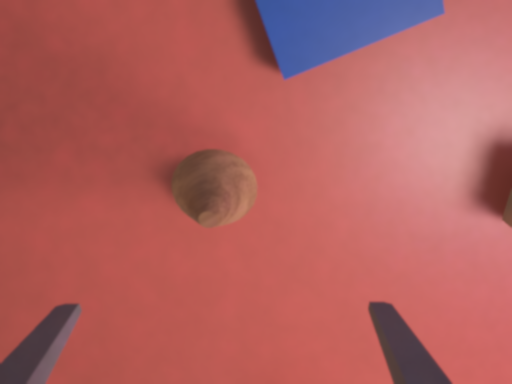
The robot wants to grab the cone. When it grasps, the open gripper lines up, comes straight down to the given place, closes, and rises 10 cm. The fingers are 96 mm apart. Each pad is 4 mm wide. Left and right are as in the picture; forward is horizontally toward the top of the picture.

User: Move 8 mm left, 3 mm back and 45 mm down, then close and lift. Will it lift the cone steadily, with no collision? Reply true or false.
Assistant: false

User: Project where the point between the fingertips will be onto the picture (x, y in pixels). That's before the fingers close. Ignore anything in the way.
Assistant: (214, 236)

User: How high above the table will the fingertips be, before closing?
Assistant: 18 mm

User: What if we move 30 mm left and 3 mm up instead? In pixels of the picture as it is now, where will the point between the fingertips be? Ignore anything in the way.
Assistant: (132, 313)

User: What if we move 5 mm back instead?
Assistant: (225, 317)
